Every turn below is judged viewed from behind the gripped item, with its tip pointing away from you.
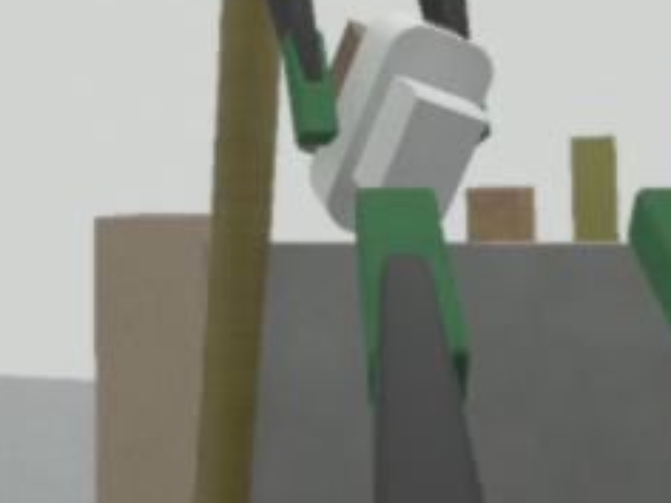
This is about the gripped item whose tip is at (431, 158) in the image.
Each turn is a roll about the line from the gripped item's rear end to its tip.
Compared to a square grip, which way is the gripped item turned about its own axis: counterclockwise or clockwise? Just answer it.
counterclockwise
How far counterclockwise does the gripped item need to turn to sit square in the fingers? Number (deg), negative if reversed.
-16
